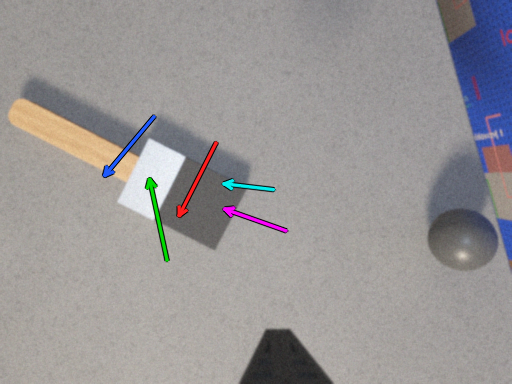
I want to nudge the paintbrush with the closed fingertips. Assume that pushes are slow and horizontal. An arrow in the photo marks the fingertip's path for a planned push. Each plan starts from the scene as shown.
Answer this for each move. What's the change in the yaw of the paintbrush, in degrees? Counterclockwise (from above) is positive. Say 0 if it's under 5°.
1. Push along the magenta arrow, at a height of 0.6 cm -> 0
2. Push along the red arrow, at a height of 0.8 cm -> -27
